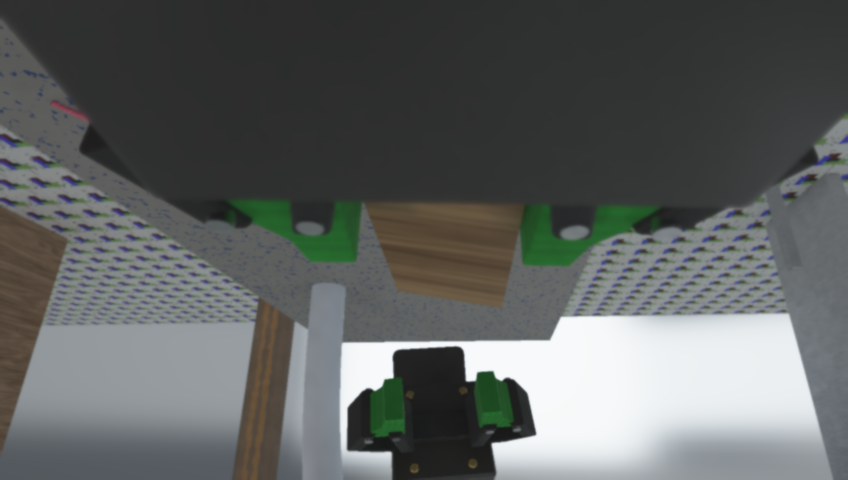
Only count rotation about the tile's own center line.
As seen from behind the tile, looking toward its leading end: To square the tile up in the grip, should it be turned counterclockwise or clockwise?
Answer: Counterclockwise
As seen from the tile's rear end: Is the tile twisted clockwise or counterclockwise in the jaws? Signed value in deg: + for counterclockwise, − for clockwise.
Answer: -10
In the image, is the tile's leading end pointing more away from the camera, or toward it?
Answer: Away
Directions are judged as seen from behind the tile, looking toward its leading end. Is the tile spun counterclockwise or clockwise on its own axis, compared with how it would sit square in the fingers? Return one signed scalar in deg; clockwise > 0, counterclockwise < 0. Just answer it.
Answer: +10
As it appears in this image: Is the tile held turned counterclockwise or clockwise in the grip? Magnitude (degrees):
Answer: Clockwise, 10 deg
